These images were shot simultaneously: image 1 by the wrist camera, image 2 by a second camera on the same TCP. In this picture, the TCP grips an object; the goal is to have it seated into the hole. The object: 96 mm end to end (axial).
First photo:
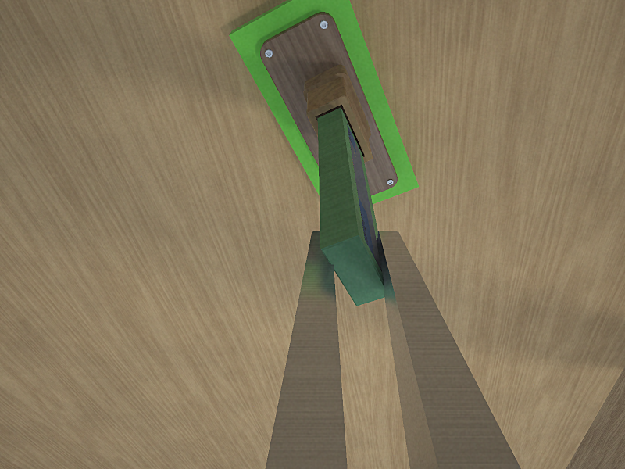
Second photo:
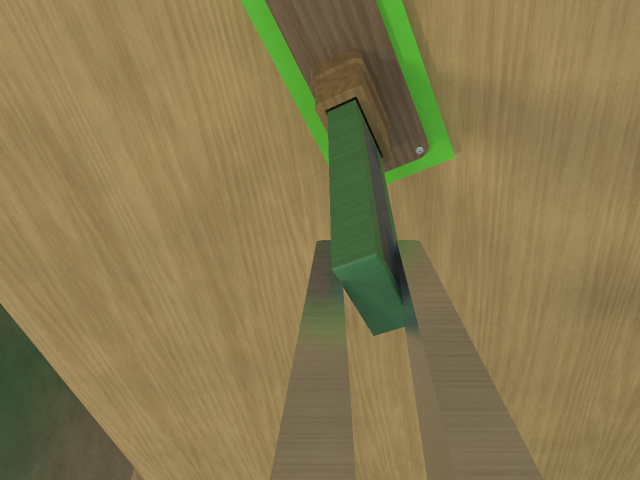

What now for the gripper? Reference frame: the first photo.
It's lined up and straight, so push it straight in.
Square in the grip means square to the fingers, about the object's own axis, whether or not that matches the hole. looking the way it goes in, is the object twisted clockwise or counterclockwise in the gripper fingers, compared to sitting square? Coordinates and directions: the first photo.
counterclockwise
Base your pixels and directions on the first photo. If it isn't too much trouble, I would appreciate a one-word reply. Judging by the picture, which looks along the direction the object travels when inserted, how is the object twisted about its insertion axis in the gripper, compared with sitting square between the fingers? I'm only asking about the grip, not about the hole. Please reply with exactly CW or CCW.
CCW
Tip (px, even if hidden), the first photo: (341, 137)
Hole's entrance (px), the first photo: (340, 137)
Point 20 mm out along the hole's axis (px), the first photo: (343, 156)
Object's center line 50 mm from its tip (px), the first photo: (347, 193)
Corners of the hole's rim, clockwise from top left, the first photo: (315, 116), (341, 104), (365, 156), (340, 166)
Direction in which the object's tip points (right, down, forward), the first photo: [0.00, -0.63, 0.78]
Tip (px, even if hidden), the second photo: (355, 134)
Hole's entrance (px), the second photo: (355, 134)
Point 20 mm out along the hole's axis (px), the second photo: (358, 158)
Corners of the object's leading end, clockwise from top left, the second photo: (329, 112), (354, 100), (379, 156), (355, 165)
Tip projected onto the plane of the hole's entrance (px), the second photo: (355, 134)
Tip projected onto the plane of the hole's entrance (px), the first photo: (341, 137)
